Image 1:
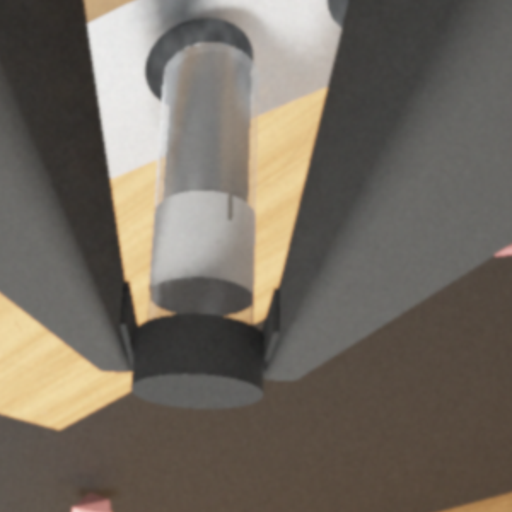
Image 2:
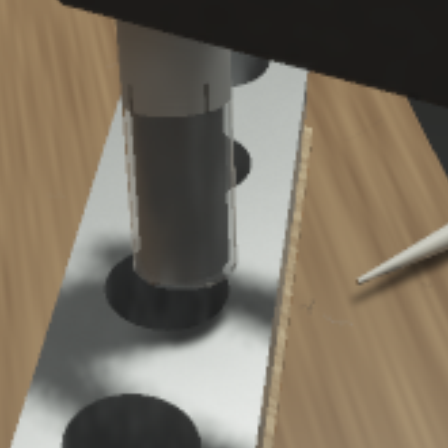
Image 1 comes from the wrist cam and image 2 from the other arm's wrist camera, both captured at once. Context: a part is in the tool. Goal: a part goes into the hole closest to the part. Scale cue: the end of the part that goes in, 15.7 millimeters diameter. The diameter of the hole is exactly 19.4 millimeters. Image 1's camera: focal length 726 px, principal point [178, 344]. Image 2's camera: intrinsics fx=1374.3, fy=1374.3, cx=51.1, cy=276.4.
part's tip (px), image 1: [211, 72]
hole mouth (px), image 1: [199, 67]
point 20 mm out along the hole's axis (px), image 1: [220, 150]
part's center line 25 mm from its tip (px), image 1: [205, 206]
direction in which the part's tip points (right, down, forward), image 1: [0.05, -0.95, 0.32]
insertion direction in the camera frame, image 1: [-0.16, -0.86, 0.49]
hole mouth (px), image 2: [166, 287]
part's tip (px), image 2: [185, 269]
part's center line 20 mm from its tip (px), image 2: [178, 144]
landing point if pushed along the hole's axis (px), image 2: [184, 299]
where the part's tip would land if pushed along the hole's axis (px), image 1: [205, 47]
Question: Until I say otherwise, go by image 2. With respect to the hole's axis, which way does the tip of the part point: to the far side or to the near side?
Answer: near side
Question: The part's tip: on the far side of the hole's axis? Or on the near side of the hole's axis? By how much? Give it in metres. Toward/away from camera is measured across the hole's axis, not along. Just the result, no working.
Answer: 0.0027 m to the near side
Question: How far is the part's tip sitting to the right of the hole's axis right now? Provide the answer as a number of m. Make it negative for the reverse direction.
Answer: 0.0028
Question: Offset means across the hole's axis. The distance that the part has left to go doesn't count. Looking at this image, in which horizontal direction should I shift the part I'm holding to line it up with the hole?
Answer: To the left.
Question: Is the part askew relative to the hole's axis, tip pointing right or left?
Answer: right
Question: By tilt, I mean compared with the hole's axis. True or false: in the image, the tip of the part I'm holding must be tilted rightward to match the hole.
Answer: False
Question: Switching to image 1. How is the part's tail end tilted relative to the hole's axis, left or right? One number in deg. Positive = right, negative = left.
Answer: -14
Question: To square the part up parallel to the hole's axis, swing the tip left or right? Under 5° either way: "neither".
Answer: left
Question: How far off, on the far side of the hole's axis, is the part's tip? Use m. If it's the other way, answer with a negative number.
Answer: -0.0035
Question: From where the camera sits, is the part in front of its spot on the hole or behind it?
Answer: in front
